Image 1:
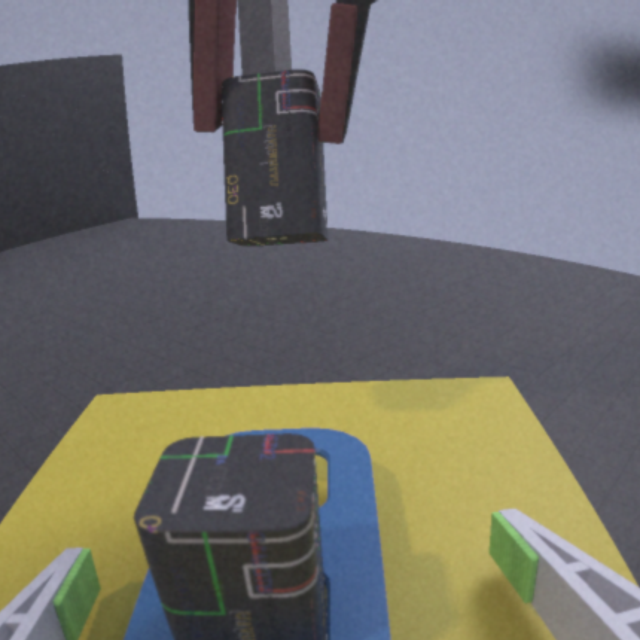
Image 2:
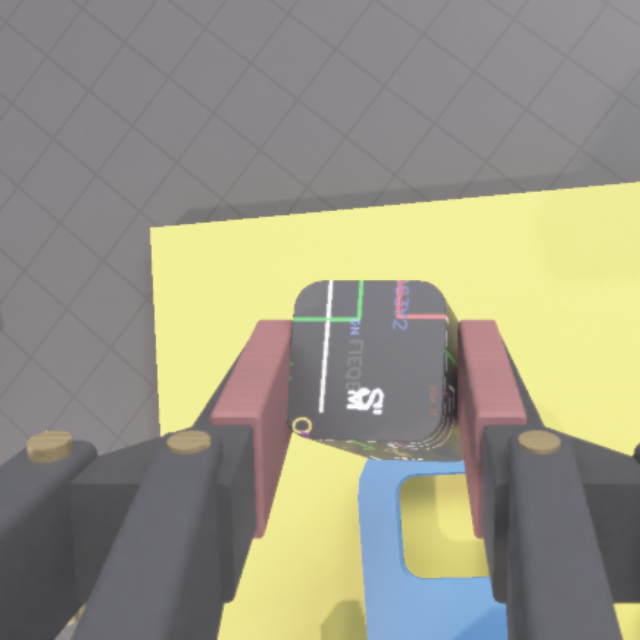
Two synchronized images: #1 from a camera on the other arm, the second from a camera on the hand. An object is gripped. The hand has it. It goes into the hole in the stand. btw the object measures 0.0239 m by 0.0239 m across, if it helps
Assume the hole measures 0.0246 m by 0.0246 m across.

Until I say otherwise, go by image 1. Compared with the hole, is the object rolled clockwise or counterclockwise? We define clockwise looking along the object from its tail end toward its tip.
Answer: Clockwise
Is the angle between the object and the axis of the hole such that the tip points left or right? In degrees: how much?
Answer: 1.8° left
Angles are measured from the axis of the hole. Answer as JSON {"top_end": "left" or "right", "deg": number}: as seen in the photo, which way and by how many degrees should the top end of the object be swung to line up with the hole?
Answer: {"top_end": "left", "deg": 1.8}
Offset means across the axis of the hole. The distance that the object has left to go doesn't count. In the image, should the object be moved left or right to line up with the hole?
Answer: Left
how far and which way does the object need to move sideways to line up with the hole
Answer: 7 mm left
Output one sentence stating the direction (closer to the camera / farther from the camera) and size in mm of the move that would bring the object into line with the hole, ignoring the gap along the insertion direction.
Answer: Move it 37 mm closer to the camera.
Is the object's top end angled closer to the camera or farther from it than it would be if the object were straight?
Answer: It's angled farther from the camera.
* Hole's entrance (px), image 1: (274, 477)
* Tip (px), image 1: (279, 240)
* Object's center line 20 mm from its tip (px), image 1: (276, 166)
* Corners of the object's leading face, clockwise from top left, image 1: (222, 240), (320, 233), (329, 241), (245, 247)
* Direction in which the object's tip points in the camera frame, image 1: [0.05, 0.97, 0.23]
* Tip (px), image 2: (415, 396)
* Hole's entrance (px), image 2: (450, 527)
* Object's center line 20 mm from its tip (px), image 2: (395, 381)
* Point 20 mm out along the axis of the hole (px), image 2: (439, 552)
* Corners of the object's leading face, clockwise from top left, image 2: (359, 334), (477, 336), (475, 463), (351, 458)
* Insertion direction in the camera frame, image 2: [0.17, 0.08, 0.98]
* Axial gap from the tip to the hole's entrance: 48 mm
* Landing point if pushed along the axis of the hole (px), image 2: (446, 370)
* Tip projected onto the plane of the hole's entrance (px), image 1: (292, 404)
